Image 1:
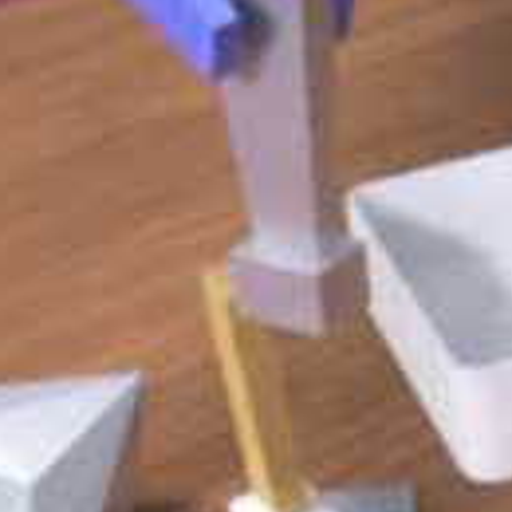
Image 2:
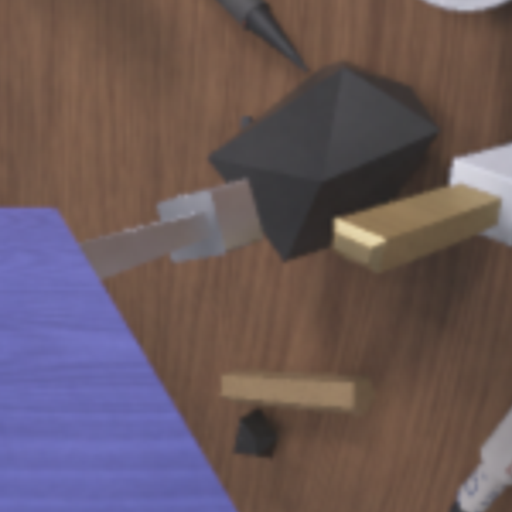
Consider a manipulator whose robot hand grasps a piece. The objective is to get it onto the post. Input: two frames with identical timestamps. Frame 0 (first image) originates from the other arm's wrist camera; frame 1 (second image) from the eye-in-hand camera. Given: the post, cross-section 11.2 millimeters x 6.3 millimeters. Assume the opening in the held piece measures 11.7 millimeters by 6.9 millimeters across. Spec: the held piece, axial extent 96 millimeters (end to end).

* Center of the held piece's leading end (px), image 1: x=304, y=309
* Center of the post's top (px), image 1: x=228, y=273
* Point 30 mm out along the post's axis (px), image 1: x=191, y=103
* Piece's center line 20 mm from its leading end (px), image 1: x=288, y=184
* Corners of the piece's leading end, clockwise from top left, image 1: x=235, y=315, x=286, y=280, x=374, y=302, x=324, y=339
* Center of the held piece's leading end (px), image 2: x=228, y=215
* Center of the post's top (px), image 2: x=352, y=247
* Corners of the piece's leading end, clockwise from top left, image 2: x=194, y=192, x=248, y=178, x=265, y=239, x=210, y=249
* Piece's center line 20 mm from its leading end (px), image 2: x=149, y=240
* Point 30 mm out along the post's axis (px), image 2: x=232, y=286
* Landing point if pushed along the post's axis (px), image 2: x=244, y=211
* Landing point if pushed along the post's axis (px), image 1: x=310, y=335

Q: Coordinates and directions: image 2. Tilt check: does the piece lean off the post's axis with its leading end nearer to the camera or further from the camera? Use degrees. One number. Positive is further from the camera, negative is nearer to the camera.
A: -2

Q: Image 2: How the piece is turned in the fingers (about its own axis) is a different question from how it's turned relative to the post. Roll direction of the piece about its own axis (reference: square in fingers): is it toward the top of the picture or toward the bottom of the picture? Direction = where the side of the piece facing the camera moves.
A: Up

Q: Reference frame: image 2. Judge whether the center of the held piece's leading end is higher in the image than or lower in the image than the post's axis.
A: Higher

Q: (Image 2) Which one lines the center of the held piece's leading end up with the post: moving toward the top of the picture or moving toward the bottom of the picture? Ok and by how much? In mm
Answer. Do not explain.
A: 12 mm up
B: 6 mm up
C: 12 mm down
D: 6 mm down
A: C

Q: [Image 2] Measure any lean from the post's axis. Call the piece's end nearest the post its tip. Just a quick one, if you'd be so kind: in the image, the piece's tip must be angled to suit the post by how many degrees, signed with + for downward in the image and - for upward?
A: +3°

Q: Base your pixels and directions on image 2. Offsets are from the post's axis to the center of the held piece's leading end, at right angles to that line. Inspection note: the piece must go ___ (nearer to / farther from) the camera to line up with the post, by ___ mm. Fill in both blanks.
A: Nearer to, 25 mm

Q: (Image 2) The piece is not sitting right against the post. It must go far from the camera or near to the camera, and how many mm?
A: Near to the camera, by 25 mm.

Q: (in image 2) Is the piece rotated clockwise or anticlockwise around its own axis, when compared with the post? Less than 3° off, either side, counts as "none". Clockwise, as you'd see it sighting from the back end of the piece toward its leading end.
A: Anticlockwise

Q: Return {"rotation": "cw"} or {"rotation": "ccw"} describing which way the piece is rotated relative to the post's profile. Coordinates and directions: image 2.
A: {"rotation": "ccw"}

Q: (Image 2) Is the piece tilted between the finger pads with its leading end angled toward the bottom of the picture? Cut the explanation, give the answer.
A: No

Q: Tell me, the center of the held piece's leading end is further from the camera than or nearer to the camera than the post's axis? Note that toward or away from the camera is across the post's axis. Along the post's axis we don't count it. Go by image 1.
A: Nearer
